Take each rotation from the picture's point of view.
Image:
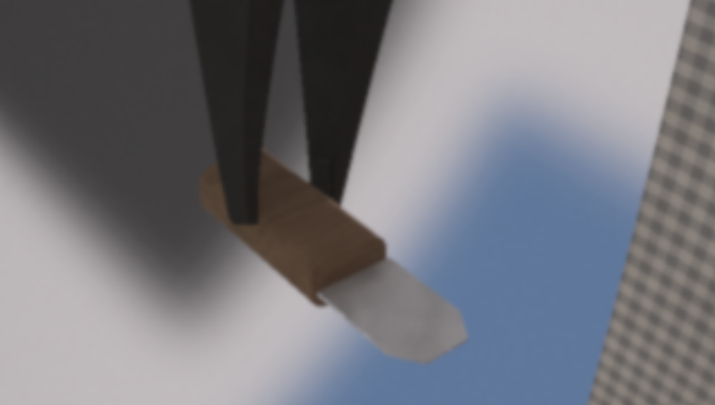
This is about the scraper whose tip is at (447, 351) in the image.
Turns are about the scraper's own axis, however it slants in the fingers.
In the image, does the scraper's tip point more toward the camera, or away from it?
Toward
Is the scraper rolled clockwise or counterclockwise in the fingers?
Counterclockwise
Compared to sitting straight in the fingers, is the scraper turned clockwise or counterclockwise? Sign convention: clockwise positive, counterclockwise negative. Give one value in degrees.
-24
